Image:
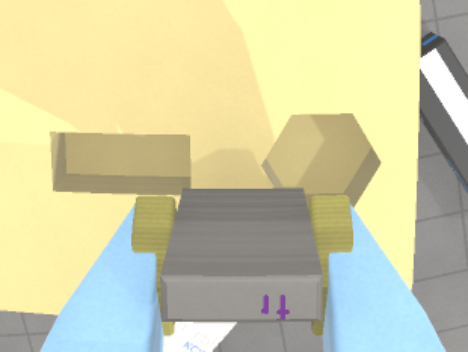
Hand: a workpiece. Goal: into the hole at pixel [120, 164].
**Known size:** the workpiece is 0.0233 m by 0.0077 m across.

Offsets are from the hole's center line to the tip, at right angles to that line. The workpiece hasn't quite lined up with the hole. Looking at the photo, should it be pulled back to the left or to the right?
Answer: It should be pulled back to the left.
